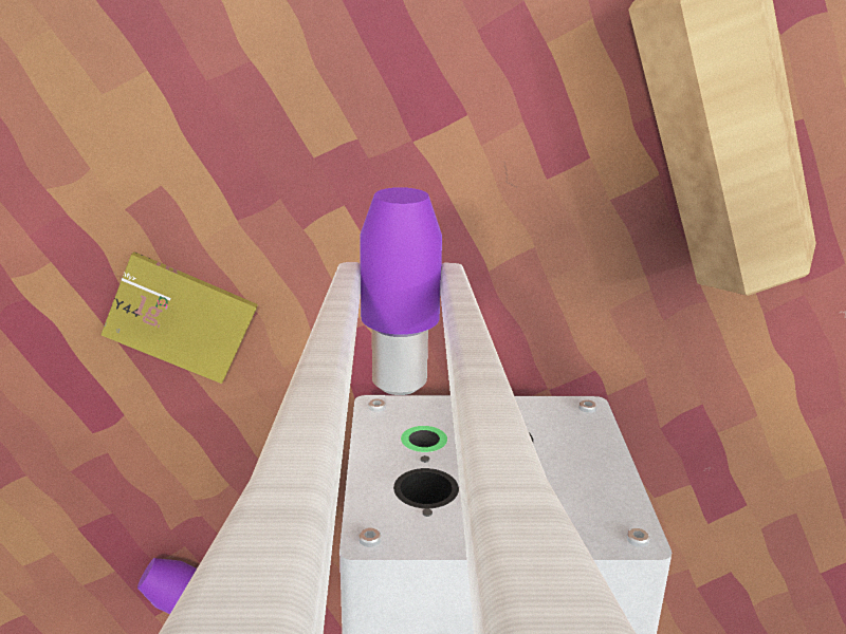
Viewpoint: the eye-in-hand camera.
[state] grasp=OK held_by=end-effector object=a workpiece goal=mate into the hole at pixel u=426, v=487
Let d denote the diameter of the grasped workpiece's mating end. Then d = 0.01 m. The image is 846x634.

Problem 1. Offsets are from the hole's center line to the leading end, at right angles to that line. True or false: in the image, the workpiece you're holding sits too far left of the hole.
True
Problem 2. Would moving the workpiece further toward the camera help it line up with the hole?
No
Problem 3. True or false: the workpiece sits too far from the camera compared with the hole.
False
